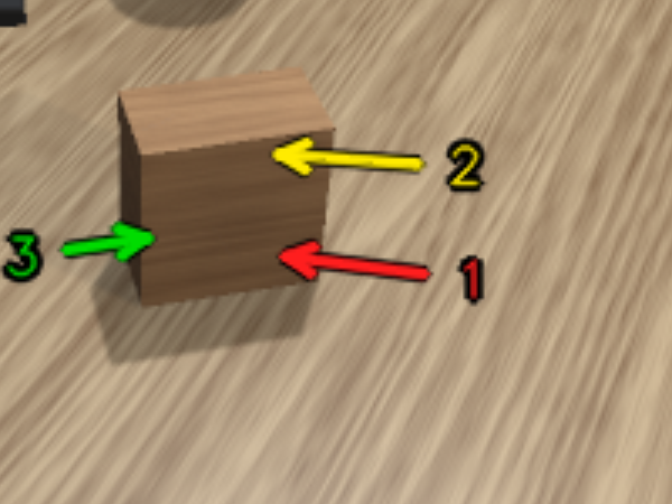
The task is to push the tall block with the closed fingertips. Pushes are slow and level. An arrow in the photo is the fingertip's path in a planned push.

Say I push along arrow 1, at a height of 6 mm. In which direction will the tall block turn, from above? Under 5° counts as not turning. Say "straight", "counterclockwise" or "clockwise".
straight
